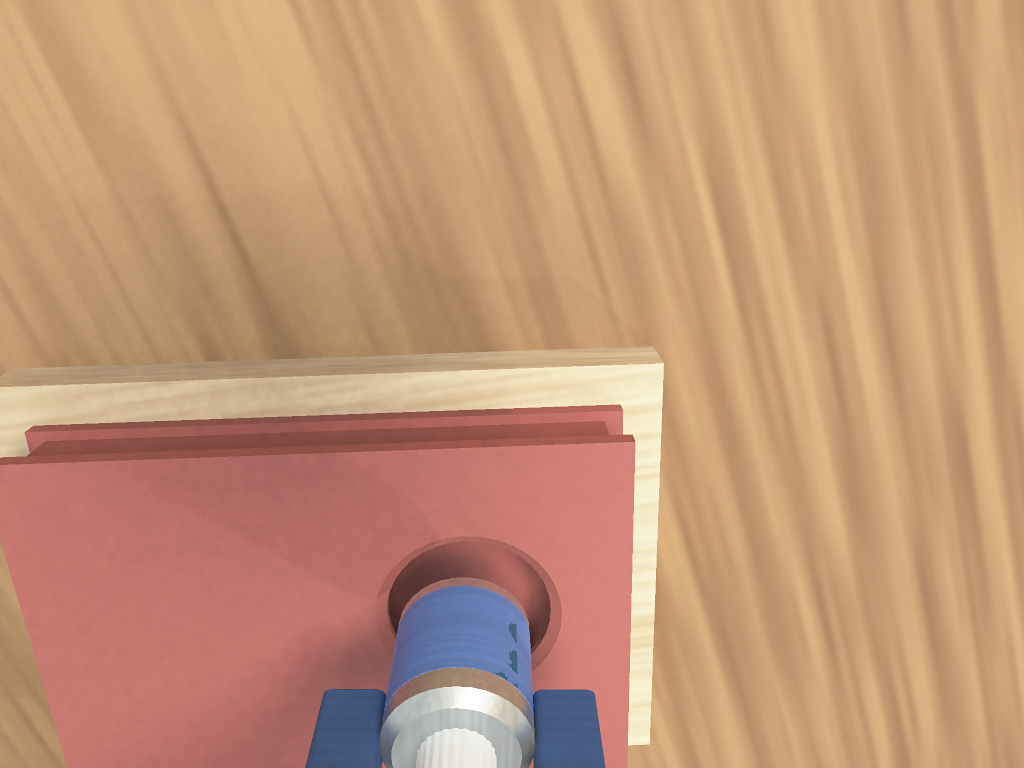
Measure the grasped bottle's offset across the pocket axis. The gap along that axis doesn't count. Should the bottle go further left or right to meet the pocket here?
right
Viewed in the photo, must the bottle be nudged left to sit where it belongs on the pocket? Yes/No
No
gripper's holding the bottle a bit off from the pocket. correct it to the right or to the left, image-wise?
to the right
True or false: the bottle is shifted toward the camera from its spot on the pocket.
True
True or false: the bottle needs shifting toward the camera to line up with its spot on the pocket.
False
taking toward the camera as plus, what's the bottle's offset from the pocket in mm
+4.3 mm
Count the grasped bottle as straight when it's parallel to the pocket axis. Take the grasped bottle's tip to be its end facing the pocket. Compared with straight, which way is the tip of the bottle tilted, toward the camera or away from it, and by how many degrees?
Toward the camera, 3°
